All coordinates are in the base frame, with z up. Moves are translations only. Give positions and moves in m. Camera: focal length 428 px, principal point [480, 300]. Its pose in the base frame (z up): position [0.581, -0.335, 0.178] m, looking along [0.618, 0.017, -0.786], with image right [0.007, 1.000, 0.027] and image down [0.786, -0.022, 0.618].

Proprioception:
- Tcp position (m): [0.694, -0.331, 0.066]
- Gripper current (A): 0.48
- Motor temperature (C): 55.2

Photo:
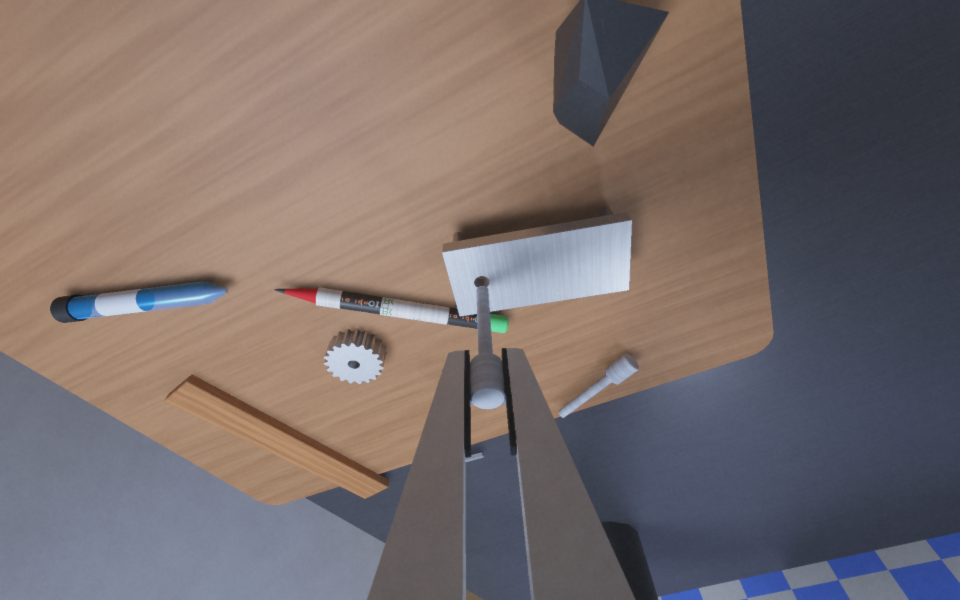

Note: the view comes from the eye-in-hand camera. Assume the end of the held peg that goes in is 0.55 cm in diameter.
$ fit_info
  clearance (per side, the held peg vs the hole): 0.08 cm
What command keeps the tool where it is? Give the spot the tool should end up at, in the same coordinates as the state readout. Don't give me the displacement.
[0.694, -0.331, 0.066]

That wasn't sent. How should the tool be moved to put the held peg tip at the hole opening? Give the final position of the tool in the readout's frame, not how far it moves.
[0.693, -0.331, 0.061]
